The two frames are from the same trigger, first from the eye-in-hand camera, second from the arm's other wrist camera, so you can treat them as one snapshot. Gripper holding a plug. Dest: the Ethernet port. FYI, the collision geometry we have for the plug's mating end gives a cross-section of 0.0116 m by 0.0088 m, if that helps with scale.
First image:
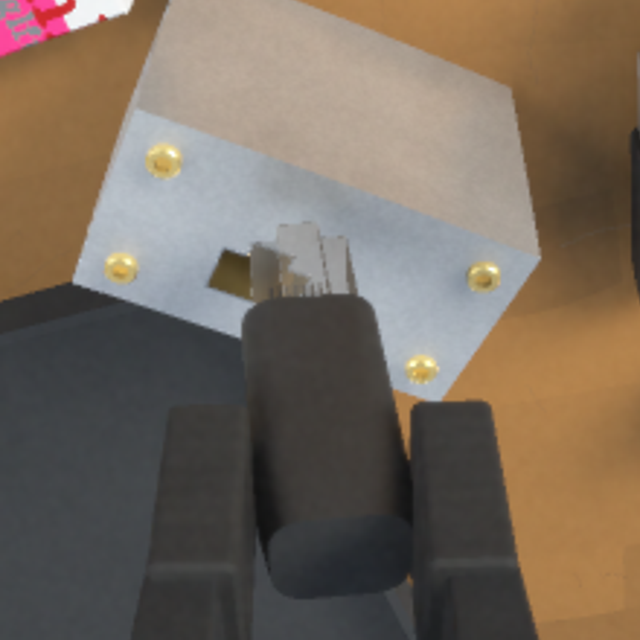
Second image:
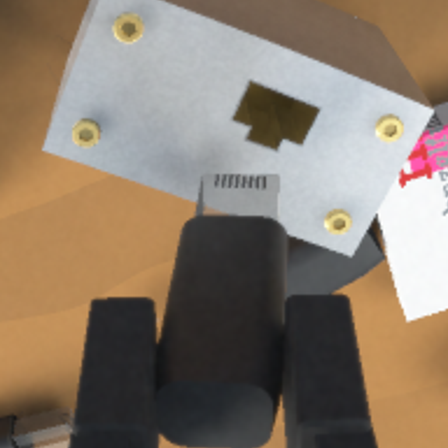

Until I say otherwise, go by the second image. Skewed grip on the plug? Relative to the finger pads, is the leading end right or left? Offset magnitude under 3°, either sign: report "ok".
right
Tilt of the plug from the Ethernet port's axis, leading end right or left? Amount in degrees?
8° right
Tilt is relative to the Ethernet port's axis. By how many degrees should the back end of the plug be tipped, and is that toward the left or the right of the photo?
8°, toward the right.
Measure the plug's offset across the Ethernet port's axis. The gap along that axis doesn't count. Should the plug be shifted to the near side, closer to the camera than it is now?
Yes
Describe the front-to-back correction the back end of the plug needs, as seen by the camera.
Leaning toward the camera
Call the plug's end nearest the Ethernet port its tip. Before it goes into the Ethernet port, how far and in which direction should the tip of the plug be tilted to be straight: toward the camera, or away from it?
3° away from the camera
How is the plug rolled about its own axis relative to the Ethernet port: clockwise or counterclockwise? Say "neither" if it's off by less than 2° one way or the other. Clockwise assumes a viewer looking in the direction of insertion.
counterclockwise
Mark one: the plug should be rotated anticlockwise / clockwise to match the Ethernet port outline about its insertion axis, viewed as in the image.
clockwise
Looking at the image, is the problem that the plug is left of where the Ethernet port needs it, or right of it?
It's left of it.
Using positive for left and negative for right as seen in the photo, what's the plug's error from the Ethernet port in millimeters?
+7.7 mm
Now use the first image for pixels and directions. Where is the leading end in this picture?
(298, 260)
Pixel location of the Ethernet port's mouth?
(257, 281)
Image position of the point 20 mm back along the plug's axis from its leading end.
(313, 366)
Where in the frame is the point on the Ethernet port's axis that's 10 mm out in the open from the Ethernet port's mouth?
(251, 333)
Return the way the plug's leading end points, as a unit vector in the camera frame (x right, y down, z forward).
[-0.12, -0.64, 0.76]
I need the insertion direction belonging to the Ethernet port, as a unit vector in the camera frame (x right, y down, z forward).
[0.02, -0.70, 0.72]
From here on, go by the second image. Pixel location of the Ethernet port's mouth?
(276, 114)
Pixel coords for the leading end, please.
(241, 192)
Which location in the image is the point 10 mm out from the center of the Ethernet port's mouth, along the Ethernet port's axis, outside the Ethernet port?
(283, 140)
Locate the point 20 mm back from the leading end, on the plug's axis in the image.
(232, 271)
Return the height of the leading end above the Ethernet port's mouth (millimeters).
7.5
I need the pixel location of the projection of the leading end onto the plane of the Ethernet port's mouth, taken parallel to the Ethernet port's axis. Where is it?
(238, 170)
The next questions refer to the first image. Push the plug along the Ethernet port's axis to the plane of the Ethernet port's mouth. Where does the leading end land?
(301, 223)
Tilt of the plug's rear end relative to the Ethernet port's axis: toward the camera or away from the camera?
toward
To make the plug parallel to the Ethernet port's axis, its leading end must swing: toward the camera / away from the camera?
toward
